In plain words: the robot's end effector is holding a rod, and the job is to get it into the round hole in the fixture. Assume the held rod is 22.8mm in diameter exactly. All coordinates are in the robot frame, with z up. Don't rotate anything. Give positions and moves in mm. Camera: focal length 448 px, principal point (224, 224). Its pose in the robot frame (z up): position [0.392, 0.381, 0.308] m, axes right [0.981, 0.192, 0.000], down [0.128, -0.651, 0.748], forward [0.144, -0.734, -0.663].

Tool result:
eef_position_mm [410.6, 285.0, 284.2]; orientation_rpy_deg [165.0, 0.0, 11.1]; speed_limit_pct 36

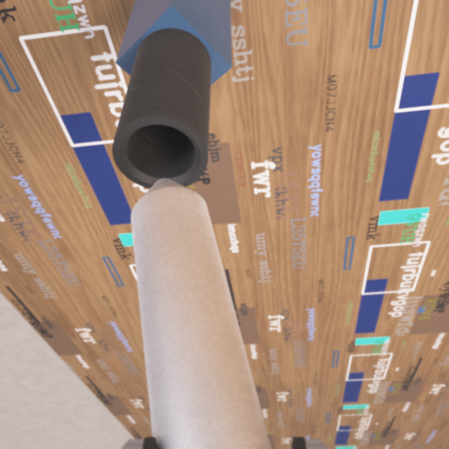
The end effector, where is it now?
[410.6, 285.0, 284.2]

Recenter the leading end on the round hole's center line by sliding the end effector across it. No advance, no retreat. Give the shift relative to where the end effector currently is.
[-2.6, -5.3, 0.0]
